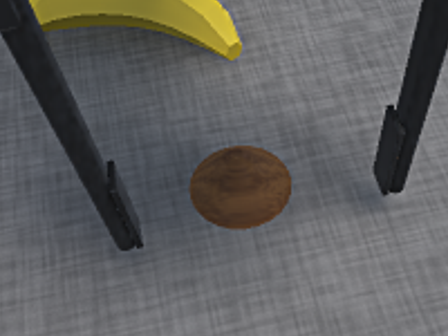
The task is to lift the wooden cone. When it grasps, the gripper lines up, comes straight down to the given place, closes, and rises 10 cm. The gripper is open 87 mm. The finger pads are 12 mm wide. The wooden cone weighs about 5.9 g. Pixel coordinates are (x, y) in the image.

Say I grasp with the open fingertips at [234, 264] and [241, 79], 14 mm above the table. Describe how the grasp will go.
It slips out of the fingers as they lift.
